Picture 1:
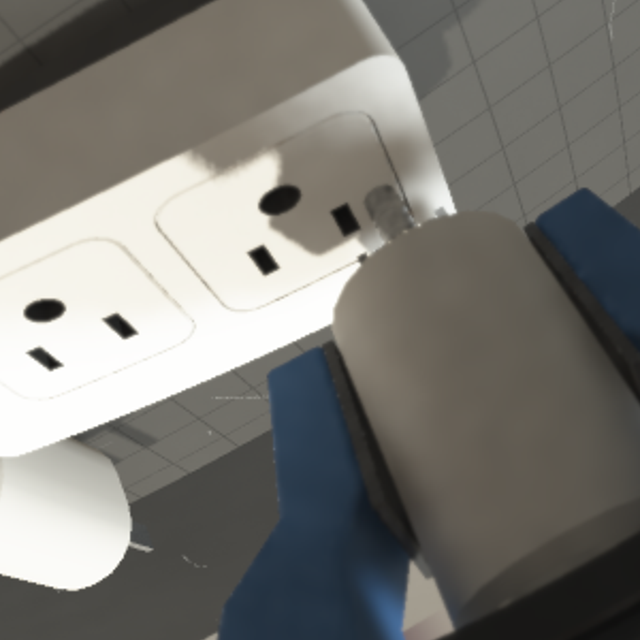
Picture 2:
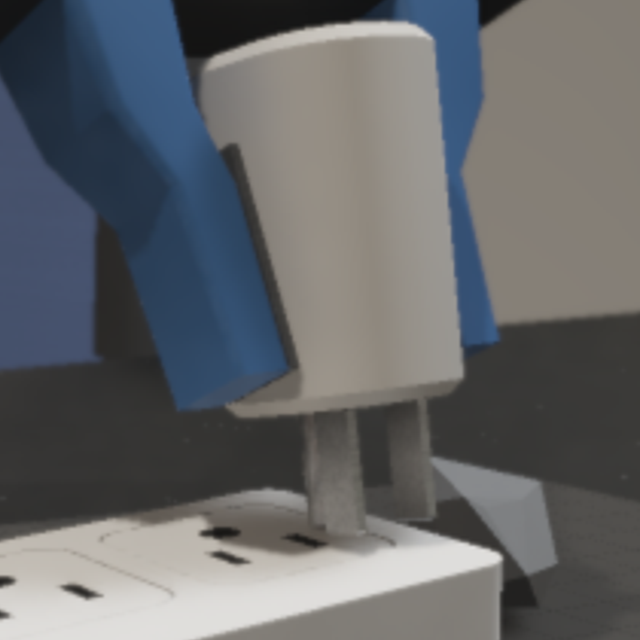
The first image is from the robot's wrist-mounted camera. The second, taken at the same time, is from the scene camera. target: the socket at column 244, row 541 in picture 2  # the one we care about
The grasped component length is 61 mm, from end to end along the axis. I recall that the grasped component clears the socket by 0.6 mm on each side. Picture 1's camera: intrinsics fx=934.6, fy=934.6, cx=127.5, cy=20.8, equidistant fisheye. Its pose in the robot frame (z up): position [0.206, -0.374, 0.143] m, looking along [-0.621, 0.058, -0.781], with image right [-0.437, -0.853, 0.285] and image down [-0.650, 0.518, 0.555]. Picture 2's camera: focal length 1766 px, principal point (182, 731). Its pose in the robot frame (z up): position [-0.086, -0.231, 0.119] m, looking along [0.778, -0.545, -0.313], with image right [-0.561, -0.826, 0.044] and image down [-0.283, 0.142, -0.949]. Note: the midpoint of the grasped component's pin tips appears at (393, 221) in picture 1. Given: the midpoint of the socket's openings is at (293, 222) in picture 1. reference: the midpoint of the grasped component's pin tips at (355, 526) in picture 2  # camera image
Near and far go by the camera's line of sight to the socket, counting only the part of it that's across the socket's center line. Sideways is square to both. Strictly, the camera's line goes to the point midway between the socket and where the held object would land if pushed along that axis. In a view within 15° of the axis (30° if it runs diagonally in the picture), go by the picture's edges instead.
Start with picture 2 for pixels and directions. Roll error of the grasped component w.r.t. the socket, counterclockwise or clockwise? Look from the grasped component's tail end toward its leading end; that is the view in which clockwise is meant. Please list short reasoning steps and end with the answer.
Across its leading end, its midline runs from (316, 534) to (394, 518)
Matched to the socket, that would run from (314, 534) to (396, 518)
So it's rolled about 4° counterclockwise
So: counterclockwise
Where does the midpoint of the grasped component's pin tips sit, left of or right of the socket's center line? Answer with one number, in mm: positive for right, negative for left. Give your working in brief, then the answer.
Leading end at (355, 526), socket at (244, 541)
Gap along the axis ≈ 1.6 mm
Pushed straight in, it lands at (355, 538)
Its miss has a component of 111.1 px right
Scale that way ≈ 7.4 px/mm
Offset = 111.1 / 7.4 = 15.0 mm
So: 15.0
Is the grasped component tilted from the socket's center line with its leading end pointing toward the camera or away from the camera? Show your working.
If it were straight, the grasped component would be seen about 75° from end-on
It's seen about 84° from end-on
Its tail end leans 84 - 75 = 9° away from the camera, so its leading end points toward the camera
So: toward
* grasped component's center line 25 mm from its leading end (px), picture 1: (464, 349)
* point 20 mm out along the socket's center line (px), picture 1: (344, 343)
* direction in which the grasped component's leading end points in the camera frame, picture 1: [-0.14, -0.46, 0.88]
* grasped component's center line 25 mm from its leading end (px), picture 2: (336, 338)
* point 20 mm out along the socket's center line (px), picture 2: (241, 394)
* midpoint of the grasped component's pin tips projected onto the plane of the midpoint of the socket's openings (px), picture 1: (389, 213)
